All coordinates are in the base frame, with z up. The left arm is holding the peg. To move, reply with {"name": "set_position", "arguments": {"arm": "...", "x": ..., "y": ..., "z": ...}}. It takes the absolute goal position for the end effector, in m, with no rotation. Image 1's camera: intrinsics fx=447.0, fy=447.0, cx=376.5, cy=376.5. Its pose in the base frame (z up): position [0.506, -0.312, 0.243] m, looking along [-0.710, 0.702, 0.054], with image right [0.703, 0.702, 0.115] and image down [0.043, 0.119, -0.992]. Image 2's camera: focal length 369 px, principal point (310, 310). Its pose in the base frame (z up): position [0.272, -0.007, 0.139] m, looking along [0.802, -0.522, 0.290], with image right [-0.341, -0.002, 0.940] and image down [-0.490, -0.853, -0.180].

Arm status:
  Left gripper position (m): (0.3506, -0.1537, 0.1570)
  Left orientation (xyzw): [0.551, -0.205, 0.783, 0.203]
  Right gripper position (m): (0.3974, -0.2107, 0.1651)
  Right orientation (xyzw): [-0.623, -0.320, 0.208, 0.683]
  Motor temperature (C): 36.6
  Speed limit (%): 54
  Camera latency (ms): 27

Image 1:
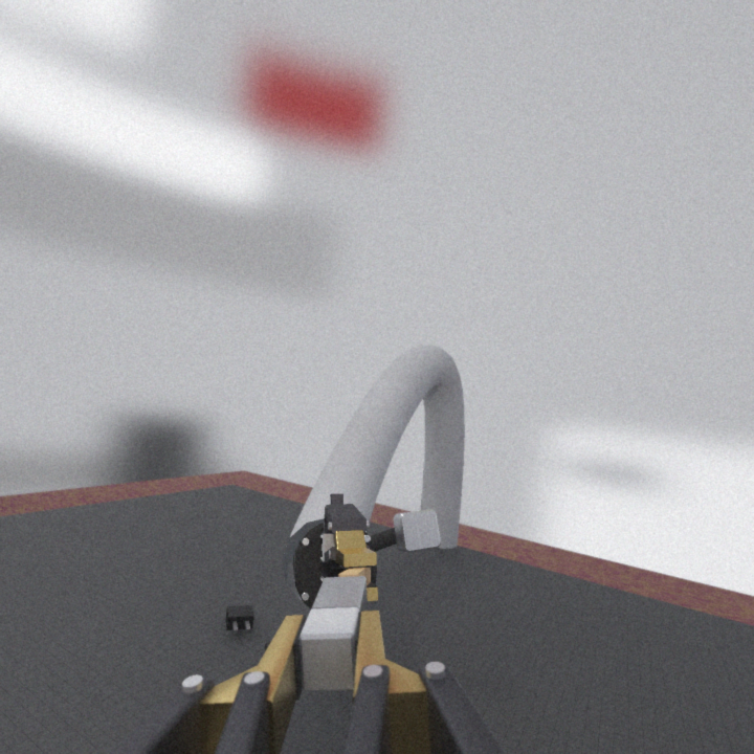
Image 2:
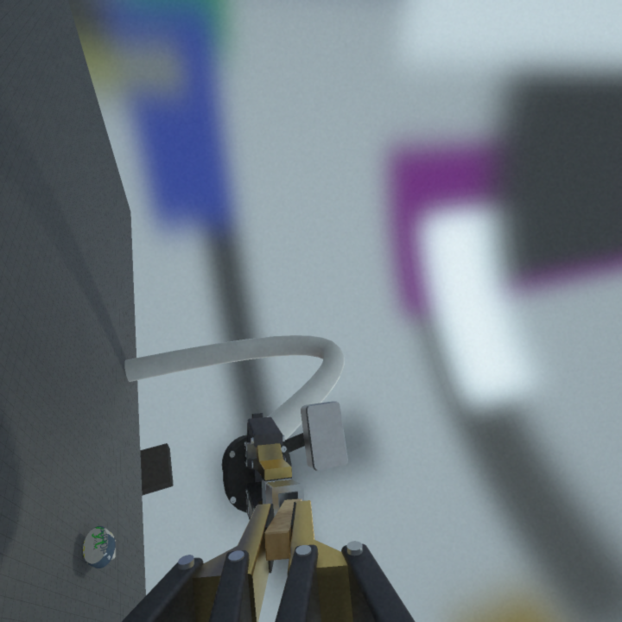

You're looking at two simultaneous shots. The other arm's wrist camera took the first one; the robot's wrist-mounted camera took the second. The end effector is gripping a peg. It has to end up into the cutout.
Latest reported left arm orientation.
[0.551, -0.205, 0.783, 0.203]
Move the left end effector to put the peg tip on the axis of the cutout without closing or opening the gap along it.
{"name": "set_position", "arguments": {"arm": "left", "x": 0.3510, "y": -0.1534, "z": 0.1571}}
